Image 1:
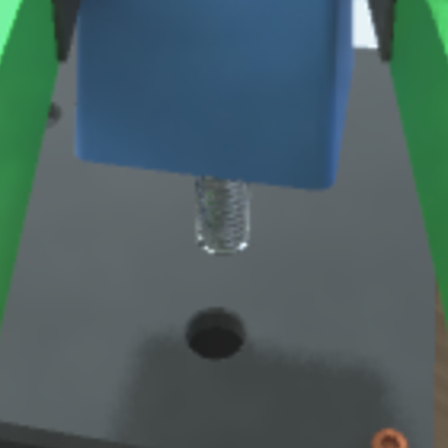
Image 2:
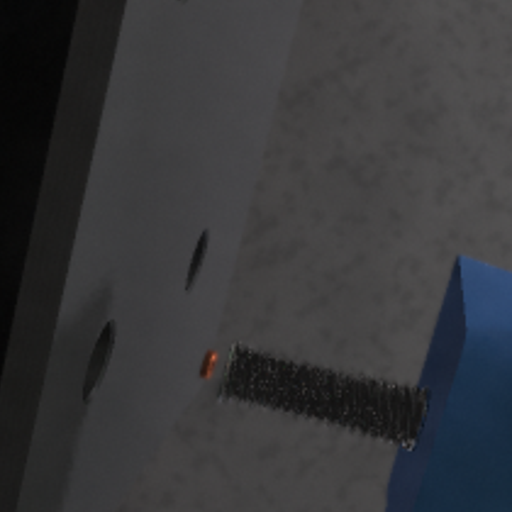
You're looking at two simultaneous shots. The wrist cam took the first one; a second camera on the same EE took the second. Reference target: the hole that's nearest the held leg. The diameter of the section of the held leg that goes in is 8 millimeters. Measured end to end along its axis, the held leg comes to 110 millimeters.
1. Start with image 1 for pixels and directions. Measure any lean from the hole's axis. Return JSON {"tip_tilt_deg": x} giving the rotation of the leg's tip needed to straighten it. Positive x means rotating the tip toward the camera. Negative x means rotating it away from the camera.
{"tip_tilt_deg": -5}
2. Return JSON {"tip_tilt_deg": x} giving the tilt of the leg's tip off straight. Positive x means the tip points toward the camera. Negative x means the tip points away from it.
{"tip_tilt_deg": 5}
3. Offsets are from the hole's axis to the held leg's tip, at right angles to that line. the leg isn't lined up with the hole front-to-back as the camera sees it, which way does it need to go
forward, toward the camera
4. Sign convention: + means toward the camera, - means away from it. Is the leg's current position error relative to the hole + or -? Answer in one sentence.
The error is -.
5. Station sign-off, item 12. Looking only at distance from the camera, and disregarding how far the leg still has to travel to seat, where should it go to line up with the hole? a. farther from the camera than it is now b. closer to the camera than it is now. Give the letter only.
b
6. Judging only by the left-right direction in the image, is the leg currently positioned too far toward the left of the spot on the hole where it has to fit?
No
